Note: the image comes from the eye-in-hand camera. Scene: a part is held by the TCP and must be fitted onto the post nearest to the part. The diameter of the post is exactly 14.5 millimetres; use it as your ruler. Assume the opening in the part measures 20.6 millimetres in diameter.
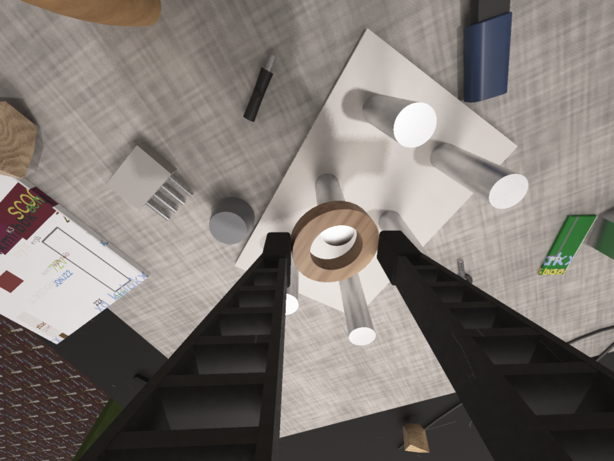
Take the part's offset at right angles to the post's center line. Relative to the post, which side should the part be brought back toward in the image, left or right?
Right
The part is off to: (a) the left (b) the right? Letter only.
a
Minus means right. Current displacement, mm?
3 mm
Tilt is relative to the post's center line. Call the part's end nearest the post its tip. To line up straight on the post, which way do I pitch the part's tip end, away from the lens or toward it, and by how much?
Away from the lens, 5.6°
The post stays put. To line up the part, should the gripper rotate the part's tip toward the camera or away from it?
Rotate the tip 5.6° away from the camera.
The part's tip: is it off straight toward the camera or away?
Toward, by 5.6°.
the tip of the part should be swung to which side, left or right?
right
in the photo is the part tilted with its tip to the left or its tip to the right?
left
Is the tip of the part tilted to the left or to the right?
The tip is tilted to the left.
